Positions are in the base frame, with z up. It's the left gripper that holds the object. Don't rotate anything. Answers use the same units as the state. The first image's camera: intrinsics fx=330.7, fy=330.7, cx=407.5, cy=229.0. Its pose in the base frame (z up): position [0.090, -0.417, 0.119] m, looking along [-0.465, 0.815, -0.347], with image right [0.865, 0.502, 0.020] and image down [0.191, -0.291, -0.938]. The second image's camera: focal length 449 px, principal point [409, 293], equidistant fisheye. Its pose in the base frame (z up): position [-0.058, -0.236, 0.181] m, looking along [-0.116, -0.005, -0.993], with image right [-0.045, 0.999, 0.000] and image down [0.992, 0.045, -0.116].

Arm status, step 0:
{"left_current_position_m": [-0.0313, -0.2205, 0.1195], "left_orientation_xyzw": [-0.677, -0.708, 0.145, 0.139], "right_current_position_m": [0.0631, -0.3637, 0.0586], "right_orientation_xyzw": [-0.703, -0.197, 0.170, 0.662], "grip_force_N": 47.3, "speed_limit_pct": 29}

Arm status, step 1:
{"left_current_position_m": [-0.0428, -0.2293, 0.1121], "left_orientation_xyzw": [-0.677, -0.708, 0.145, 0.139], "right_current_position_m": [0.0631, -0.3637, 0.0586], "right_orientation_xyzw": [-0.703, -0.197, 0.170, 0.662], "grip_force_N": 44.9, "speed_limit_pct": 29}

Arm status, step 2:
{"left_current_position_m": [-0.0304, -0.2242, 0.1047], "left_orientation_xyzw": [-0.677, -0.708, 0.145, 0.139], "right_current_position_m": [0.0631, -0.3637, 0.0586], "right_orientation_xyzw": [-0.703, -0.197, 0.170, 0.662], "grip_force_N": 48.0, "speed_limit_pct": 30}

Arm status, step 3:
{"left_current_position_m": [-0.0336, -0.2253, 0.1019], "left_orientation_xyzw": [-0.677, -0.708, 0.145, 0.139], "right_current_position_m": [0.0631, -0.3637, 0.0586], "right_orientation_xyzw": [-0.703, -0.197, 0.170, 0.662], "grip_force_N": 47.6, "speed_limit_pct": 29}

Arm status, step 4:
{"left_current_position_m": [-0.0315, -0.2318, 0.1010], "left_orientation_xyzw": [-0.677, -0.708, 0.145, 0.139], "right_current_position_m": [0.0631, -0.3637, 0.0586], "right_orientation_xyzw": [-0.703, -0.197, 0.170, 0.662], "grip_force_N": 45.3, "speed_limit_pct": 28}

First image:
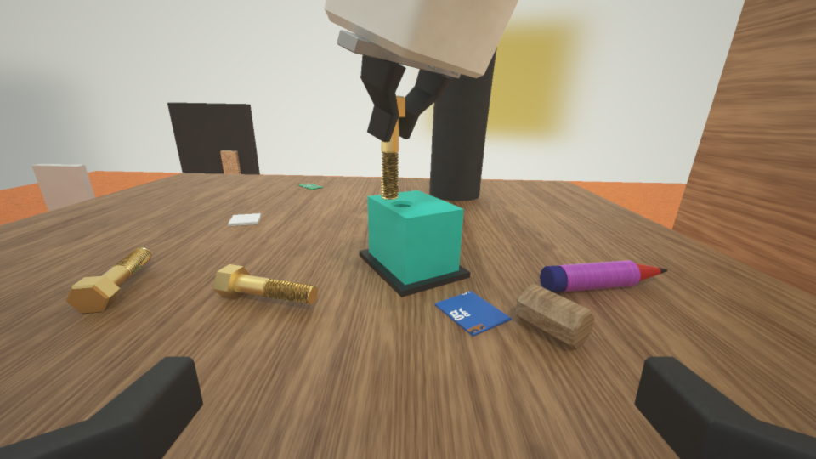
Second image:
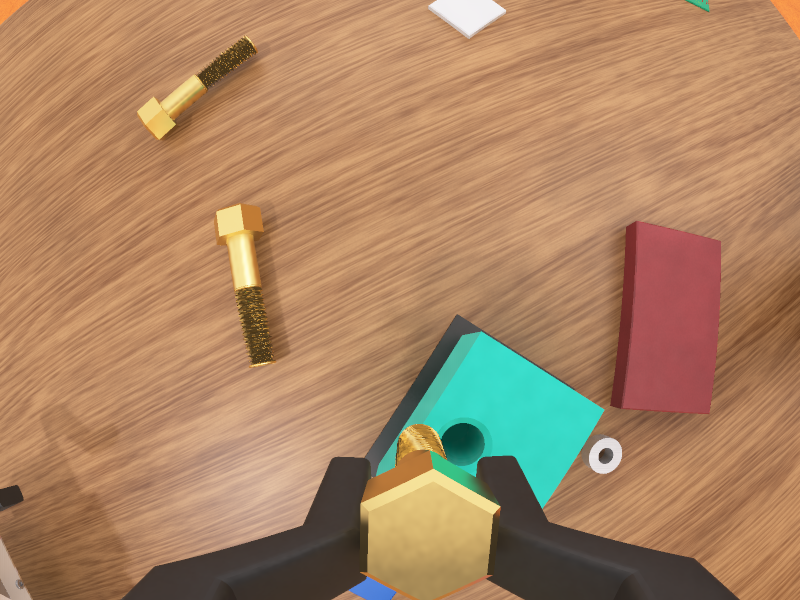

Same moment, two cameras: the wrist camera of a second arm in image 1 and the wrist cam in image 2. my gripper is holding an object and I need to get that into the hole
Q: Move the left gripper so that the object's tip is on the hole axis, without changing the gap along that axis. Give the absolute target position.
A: [-0.0296, -0.2187, 0.1010]
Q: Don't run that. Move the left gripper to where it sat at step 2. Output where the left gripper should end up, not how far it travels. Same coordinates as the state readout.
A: [-0.0304, -0.2242, 0.1047]
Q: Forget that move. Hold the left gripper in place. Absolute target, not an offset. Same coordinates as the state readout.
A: [-0.0315, -0.2318, 0.1010]
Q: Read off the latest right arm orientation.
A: [-0.703, -0.197, 0.170, 0.662]
